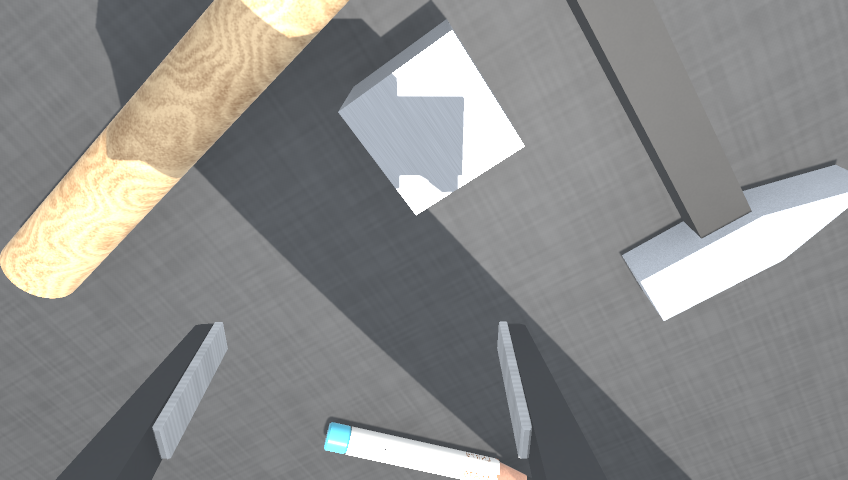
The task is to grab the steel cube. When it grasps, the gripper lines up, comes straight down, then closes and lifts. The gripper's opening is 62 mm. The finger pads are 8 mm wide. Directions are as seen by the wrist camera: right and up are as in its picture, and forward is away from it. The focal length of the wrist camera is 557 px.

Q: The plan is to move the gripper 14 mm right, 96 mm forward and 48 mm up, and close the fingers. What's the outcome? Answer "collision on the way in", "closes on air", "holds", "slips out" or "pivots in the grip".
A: slips out
